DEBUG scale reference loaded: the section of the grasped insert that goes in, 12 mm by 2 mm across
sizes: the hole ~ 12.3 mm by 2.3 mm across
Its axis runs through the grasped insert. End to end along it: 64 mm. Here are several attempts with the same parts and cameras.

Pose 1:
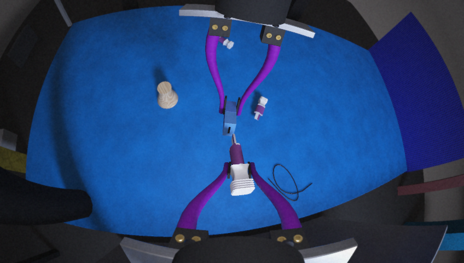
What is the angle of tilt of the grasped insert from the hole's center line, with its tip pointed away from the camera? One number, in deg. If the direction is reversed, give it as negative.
-1
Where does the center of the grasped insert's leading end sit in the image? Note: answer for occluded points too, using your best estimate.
(232, 136)

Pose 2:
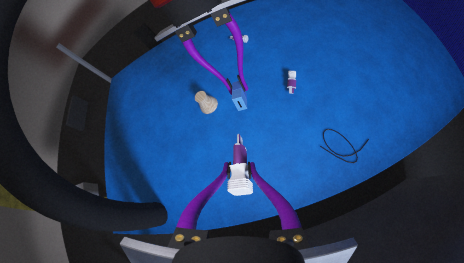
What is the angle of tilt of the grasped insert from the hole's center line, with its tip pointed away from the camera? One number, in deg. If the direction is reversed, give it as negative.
0
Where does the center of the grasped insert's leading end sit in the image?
(239, 136)

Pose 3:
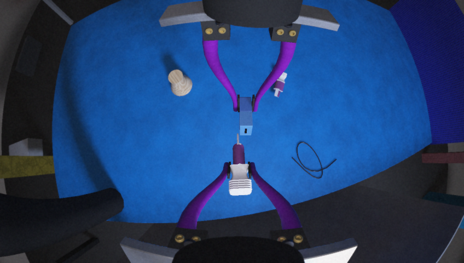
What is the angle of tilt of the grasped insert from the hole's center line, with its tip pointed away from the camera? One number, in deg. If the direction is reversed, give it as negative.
11
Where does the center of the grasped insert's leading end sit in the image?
(237, 136)

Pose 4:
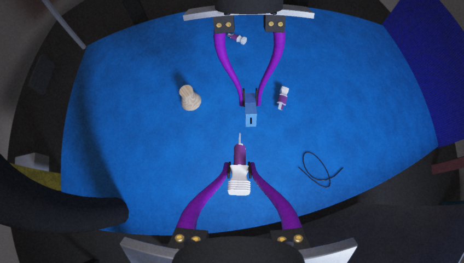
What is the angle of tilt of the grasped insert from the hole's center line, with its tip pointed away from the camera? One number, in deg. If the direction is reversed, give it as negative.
-3
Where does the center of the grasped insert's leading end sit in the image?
(239, 135)

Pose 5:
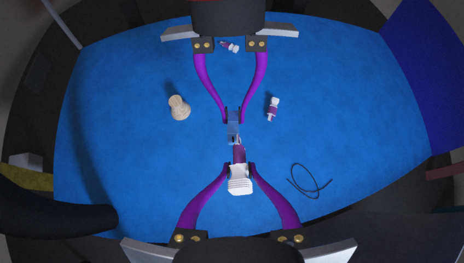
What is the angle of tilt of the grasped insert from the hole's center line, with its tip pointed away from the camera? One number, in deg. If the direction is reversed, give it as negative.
0
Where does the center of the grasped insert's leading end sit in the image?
(238, 136)

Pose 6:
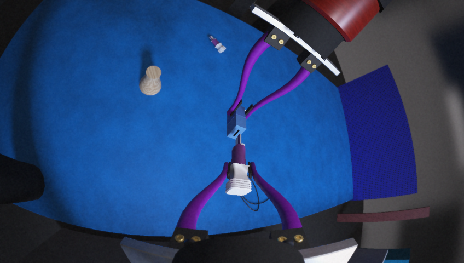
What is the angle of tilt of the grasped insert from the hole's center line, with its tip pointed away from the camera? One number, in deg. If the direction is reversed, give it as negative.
-3
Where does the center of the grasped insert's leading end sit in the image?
(238, 136)
